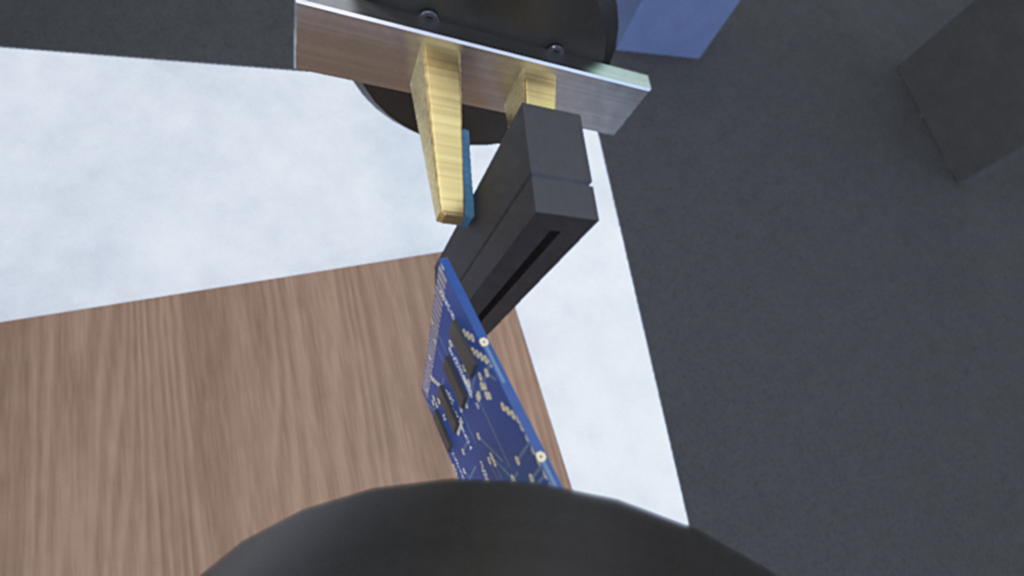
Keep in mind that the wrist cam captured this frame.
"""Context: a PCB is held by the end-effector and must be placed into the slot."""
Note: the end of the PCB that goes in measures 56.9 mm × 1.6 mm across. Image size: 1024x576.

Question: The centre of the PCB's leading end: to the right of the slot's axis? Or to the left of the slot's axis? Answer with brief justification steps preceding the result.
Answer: Leading end at [431, 335], slot at [499, 295]
Gap along the axis ≈ 6.1 mm
Pushed straight in, it lands at [431, 310]
Its miss has a component of 69.4 px to the left
Scale that way ≈ 4.43 px/mm
Offset = 69.4 / 4.43 = 15.7 mm
So: Left
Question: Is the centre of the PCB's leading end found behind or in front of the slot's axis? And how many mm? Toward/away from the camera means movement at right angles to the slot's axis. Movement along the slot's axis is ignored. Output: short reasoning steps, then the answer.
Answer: Leading end at [431, 335], slot at [499, 295]
Gap along the axis ≈ 6.1 mm
Pushed straight in, it lands at [431, 310]
Its miss has a component of 11.3 px away from the viewer
Scale that way ≈ 1.69 px/mm
Offset = 11.3 / 1.69 = 6.7 mm
So: 6.7 mm behind
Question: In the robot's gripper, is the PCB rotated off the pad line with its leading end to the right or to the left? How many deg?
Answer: 33° left
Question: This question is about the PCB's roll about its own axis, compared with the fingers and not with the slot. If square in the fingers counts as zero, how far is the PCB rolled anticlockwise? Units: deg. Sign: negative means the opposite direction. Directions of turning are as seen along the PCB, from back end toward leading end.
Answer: -14
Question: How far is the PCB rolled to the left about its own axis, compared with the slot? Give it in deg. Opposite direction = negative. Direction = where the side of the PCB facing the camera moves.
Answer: 7
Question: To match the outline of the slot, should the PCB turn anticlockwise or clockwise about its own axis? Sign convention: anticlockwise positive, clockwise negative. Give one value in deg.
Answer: -7
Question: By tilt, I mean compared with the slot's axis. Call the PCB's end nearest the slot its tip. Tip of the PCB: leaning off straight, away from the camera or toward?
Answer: Away
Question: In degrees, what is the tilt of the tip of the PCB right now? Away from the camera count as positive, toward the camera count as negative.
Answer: +8°
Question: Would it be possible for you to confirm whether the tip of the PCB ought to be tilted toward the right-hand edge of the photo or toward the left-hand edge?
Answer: It ought to be tilted toward the right-hand edge.
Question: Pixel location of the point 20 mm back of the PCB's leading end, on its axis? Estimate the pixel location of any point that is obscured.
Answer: [466, 414]
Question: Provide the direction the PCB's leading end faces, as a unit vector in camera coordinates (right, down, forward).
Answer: [-0.43, -0.78, 0.45]
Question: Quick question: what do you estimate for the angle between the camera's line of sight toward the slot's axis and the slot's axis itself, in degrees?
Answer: 67
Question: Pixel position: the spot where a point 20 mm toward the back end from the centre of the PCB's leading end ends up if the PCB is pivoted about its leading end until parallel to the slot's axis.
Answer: [434, 425]
